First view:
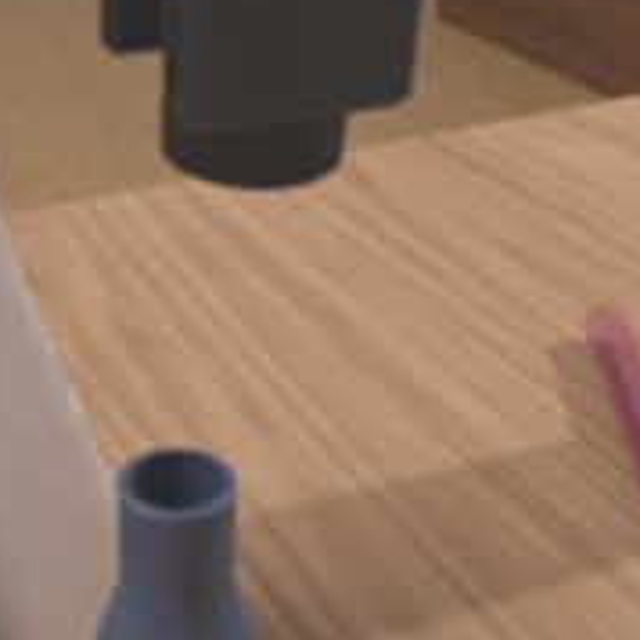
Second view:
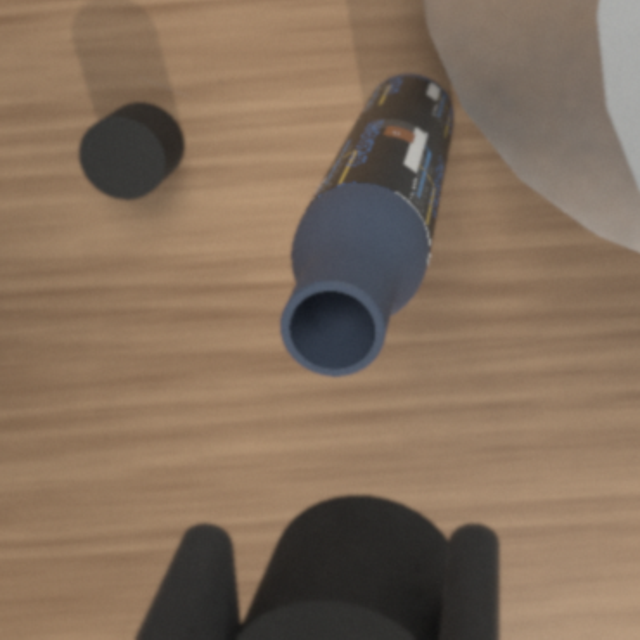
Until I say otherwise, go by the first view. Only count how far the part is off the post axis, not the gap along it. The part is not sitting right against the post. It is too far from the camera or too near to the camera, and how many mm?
Too far from the camera, by 11 mm.

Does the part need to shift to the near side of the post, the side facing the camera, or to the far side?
near

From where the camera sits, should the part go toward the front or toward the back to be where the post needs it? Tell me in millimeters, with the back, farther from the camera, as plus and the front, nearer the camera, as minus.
-11 mm

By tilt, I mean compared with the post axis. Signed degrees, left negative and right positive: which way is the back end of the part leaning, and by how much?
+2.3°

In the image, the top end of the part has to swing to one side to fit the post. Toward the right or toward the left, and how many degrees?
Toward the left, 2.3°

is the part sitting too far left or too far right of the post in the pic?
too far right

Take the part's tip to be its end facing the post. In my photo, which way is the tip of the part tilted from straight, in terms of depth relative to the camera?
Away from the camera
